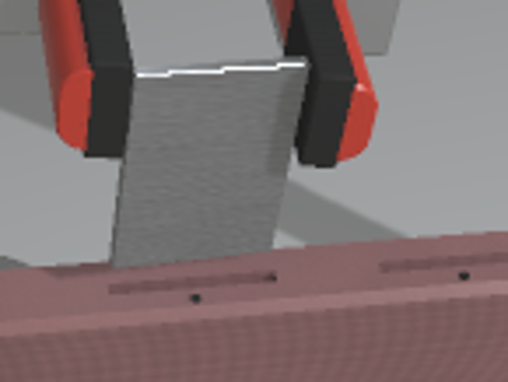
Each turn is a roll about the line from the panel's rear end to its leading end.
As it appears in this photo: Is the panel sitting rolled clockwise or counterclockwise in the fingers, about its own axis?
counterclockwise
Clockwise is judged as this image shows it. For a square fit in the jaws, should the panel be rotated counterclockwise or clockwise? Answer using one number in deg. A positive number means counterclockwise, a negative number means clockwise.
-11
